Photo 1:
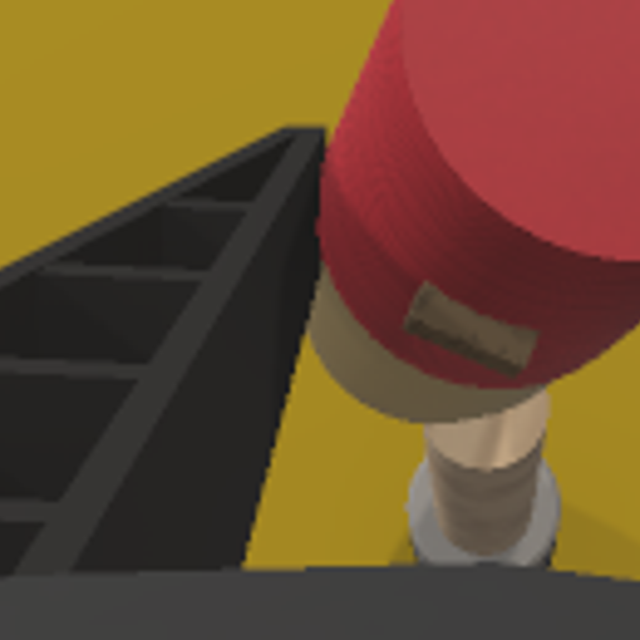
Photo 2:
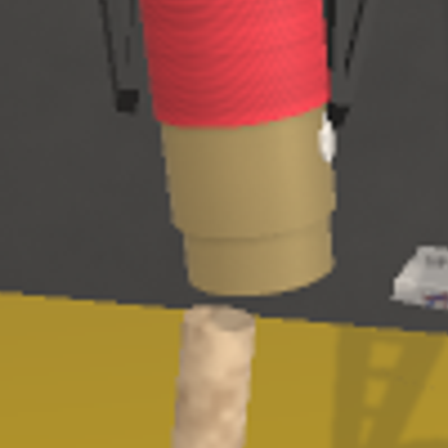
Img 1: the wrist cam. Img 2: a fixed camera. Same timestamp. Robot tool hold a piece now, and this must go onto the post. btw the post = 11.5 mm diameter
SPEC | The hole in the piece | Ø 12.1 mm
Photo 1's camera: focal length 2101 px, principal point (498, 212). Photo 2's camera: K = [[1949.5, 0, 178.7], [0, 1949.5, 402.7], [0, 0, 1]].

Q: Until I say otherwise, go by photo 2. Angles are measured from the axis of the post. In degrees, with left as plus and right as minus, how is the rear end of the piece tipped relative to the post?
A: +11°

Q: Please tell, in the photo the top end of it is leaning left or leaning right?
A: left

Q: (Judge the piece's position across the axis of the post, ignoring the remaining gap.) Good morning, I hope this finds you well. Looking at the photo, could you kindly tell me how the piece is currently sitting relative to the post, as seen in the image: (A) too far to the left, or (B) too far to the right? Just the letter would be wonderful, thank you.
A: B

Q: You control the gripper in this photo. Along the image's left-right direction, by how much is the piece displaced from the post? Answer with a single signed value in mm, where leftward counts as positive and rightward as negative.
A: -6 mm

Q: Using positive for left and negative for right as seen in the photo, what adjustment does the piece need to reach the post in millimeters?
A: +6 mm

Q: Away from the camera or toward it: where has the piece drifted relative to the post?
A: Toward it
